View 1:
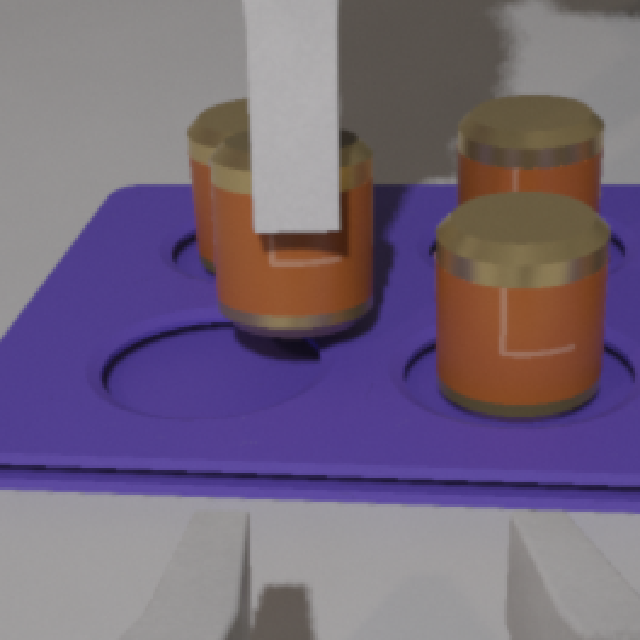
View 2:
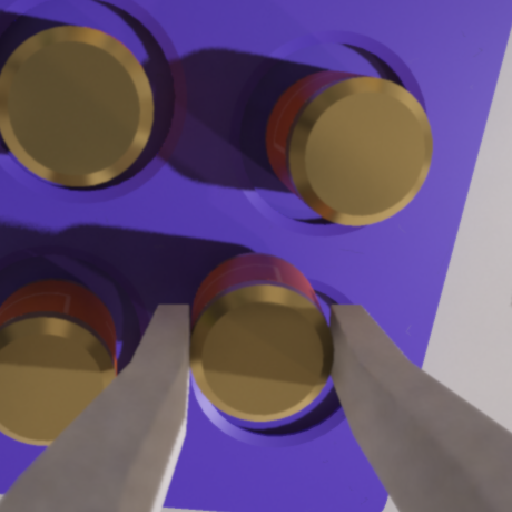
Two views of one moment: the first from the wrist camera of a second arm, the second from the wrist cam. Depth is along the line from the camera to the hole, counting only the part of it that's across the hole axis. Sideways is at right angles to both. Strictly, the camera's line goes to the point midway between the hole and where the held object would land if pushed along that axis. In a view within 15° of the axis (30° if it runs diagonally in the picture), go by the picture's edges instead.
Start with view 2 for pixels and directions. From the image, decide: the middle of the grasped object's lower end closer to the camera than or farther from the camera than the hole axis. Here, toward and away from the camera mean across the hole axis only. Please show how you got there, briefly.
View 2: leading end at (254, 310), hole at (282, 365)
View 1: leading end at (295, 316), hole at (210, 359)
Let g be the gap along the axis, d the offset away from view 2's camera, and s the offset to the right in view 2
s ≈ -0.2 mm
In view 2 it looks -11.3 mm out along the axis: 0.43 g + 0.9 d = -11.3
In view 1 it looks 5.0 mm out along the axis: 0.9 g - 0.16 d - 0.41 s = 5.0
Solving: g = 3.0 mm, d = -14.0 mm
=> closer
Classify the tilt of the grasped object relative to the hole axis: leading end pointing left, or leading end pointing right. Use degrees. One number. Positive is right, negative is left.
5
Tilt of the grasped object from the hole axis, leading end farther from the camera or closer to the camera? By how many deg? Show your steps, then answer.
If it were straight, the grasped object would be seen about 21° from end-on
It's seen about 17° from end-on
Its rear end leans 21 - 17 = 4° closer to the camera, so its leading end points farther from the camera
=> 4 degrees farther
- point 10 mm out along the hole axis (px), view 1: (204, 295)
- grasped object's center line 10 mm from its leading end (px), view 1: (294, 249)
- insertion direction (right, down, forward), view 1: [0.06, 0.84, 0.54]
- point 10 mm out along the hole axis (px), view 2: (293, 386)
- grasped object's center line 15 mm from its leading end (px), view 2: (258, 337)
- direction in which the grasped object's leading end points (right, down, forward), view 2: [0.00, -0.29, 0.96]
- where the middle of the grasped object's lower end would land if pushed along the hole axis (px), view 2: (251, 305)
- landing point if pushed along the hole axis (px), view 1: (297, 335)
